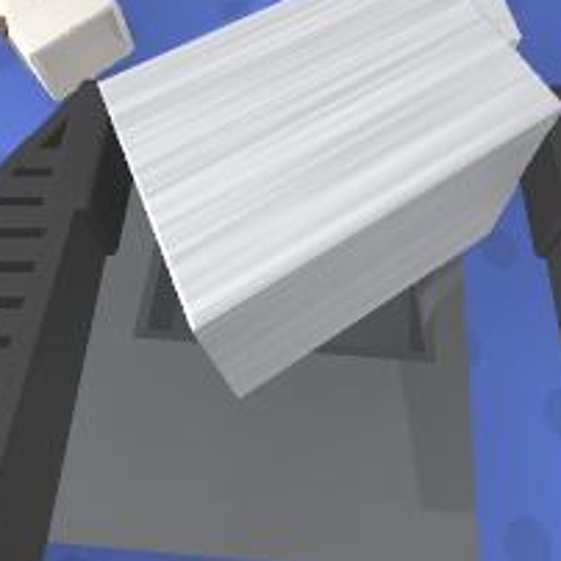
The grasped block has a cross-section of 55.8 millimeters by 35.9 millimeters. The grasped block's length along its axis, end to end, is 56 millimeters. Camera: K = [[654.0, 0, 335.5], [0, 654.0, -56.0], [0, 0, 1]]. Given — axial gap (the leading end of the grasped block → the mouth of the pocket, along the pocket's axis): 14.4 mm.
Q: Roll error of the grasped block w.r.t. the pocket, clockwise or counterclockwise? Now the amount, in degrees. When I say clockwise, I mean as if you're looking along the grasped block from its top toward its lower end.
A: counterclockwise, 34°
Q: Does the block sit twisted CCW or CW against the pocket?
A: It sits twisted 34° CCW.
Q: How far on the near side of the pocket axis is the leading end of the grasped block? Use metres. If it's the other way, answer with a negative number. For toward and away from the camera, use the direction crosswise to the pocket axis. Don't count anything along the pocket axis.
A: 0.0010
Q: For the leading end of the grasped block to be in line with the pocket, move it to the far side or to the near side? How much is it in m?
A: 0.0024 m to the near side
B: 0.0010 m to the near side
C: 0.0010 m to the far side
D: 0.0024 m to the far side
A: C
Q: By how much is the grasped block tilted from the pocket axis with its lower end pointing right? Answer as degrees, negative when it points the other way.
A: 1
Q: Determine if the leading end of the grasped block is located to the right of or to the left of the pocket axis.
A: right
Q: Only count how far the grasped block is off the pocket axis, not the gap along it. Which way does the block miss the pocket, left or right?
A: right
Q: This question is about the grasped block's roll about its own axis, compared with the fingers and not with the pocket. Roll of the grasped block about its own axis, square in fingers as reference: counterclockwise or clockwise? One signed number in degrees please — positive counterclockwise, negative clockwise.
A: 30
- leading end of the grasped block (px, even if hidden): (326,225)
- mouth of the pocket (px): (294,241)
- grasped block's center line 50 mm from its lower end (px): (329,112)
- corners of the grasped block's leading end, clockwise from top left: (169,218), (391,98), (485,233), (240,394)
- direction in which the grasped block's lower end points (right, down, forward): [-0.02, 0.66, 0.75]
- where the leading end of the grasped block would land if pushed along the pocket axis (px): (325,246)
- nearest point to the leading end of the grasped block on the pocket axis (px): (293,220)
